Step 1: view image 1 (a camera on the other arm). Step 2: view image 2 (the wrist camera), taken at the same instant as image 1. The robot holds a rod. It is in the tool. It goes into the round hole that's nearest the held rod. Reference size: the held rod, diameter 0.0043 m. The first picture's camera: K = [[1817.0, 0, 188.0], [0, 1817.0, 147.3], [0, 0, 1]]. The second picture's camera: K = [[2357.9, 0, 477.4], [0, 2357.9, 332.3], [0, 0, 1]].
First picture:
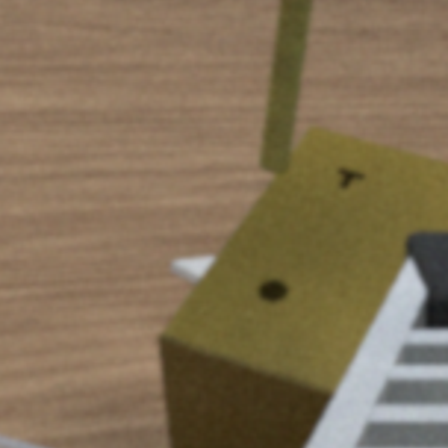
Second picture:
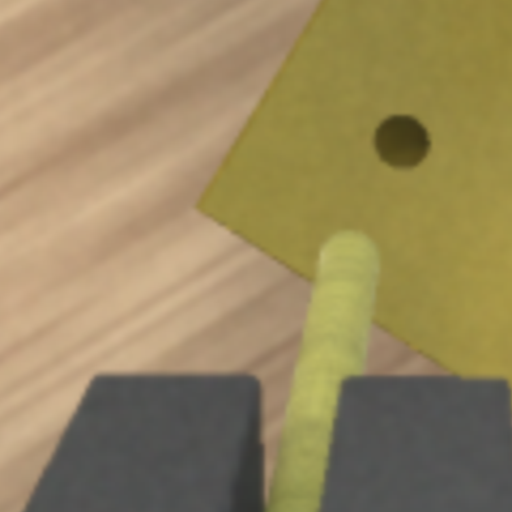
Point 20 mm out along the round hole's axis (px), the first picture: (267, 192)
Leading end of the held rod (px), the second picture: (350, 258)
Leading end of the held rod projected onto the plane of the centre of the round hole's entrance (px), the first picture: (280, 295)
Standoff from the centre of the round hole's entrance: 26.1 mm
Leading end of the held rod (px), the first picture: (274, 164)
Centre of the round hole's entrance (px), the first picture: (272, 290)
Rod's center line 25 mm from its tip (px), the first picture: (293, 24)
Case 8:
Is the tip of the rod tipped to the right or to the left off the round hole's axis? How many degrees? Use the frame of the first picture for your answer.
Left, 7.9°
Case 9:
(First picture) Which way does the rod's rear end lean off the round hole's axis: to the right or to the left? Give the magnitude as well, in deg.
Right, 7.9°
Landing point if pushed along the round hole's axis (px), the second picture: (413, 156)
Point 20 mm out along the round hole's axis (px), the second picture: (353, 216)
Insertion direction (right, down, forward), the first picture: [0.07, 0.76, 0.64]
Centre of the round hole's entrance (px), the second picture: (401, 142)
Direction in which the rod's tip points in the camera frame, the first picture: [-0.07, 0.75, 0.66]
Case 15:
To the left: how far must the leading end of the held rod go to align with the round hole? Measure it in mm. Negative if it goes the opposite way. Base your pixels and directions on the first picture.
1.1
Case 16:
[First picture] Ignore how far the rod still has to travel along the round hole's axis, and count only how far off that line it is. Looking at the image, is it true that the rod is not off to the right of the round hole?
No
